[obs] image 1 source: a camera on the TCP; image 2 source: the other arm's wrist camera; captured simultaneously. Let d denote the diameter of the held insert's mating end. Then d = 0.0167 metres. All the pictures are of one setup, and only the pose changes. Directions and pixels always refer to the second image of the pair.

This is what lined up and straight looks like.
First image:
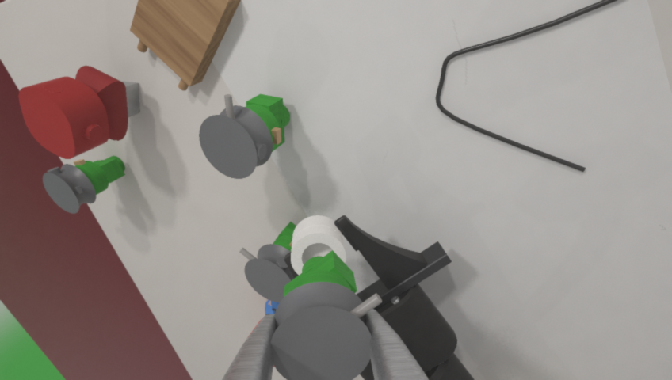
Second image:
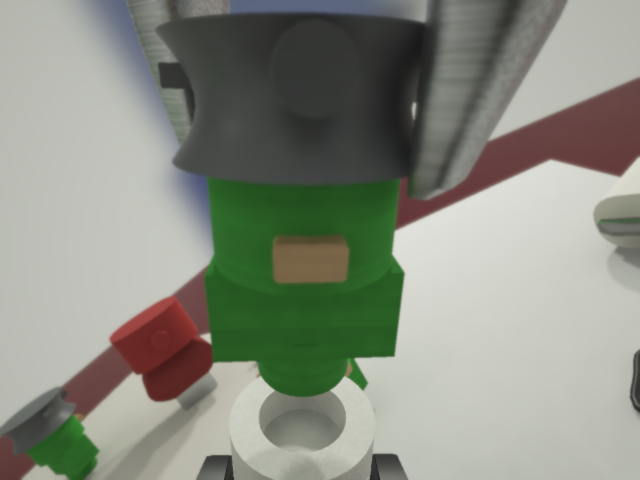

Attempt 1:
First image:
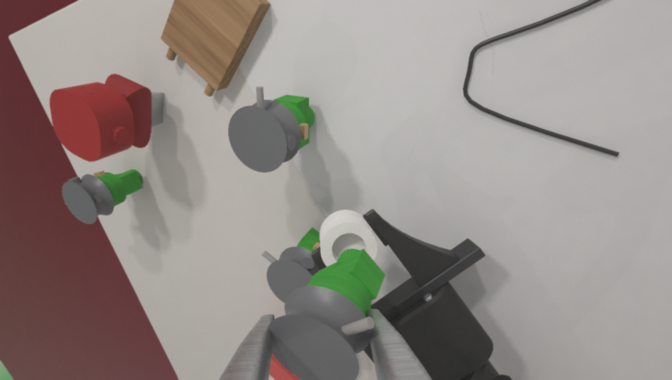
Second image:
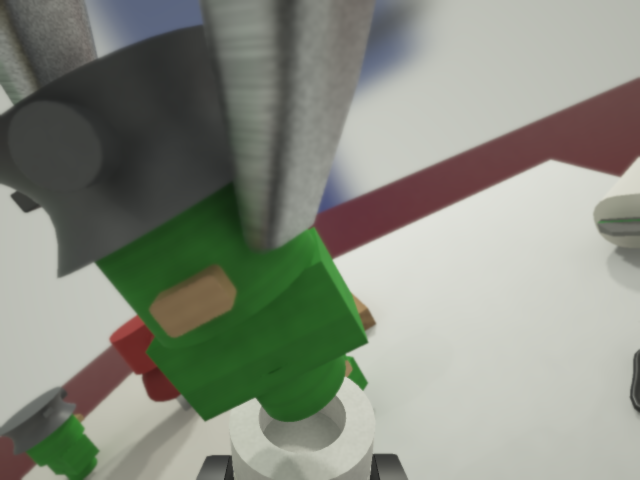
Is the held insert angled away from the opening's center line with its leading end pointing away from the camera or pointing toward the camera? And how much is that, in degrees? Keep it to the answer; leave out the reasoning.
1° toward
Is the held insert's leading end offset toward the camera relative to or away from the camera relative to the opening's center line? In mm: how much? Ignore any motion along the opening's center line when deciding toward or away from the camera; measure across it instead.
3 mm toward
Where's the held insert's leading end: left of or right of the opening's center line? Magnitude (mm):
1 mm right
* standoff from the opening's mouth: 11 mm

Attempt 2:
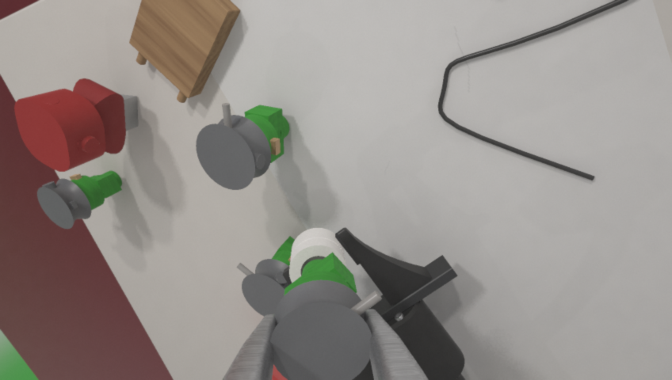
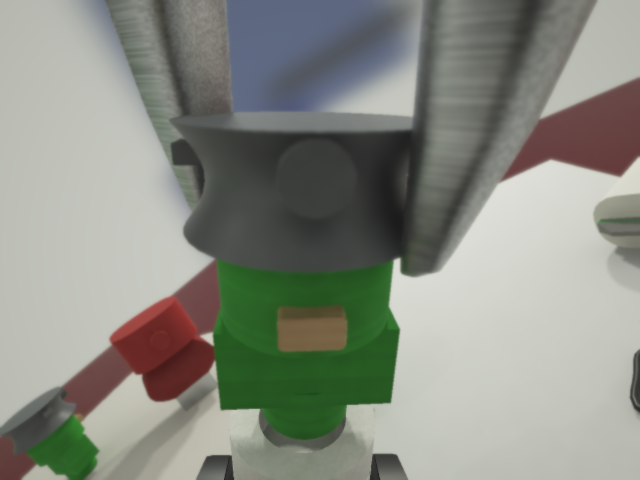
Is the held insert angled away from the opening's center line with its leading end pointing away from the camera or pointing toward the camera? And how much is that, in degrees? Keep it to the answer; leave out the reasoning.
0°
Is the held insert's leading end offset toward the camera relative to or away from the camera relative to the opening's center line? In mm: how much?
0 mm
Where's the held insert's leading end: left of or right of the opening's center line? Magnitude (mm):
0 mm
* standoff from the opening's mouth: 2 mm
